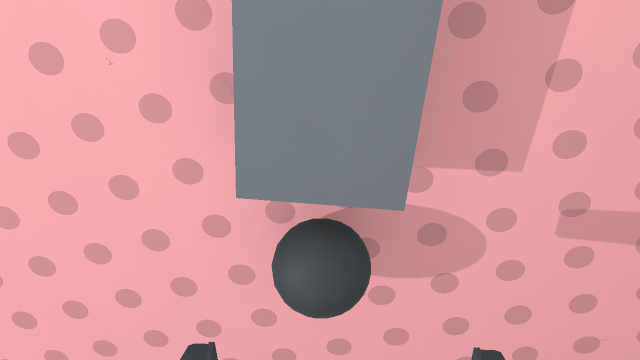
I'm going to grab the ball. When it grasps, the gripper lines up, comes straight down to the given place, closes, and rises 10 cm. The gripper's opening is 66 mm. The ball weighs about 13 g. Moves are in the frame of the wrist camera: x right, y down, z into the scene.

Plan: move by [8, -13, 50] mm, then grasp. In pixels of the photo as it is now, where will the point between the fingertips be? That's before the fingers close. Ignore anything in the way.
[360, 277]

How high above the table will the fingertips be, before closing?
21 mm

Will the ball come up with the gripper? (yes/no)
yes
